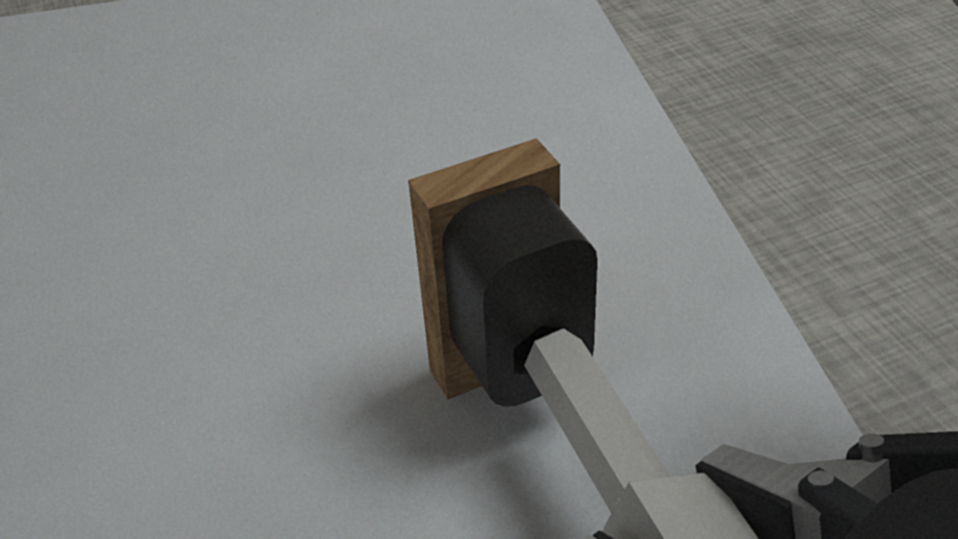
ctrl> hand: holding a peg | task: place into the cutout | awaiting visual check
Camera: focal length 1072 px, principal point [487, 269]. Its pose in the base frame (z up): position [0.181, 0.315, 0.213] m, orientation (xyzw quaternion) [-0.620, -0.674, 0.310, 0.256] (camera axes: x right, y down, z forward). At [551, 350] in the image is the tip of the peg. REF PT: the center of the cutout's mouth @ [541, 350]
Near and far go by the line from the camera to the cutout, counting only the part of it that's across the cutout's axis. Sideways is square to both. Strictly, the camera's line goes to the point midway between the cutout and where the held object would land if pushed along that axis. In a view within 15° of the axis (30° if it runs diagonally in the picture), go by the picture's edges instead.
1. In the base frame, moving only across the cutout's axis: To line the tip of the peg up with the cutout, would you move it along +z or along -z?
-z

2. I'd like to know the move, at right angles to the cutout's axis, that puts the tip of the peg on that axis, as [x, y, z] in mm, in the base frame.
[0.9, -1.5, -1.1]

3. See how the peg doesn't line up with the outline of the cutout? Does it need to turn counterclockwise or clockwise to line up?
counterclockwise

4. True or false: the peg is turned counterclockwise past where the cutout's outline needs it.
False

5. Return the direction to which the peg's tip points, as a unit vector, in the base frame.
[-0.88, -0.47, 0.00]

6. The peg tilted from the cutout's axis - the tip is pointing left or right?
right

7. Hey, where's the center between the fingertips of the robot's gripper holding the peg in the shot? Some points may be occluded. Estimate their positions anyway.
[654, 536]

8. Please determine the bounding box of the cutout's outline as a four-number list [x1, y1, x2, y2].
[514, 327, 566, 373]

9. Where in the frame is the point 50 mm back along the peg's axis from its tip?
[657, 521]

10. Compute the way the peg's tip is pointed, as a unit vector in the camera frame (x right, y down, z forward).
[-0.38, -0.62, 0.69]

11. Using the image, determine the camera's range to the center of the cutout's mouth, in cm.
24.9 cm

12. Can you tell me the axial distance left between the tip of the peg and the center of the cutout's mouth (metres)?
0.0021 m

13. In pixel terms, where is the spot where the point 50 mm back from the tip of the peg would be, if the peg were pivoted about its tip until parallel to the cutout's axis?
[672, 513]

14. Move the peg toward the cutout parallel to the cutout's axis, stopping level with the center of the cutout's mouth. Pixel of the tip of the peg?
[547, 345]

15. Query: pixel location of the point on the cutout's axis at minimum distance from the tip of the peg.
[545, 356]
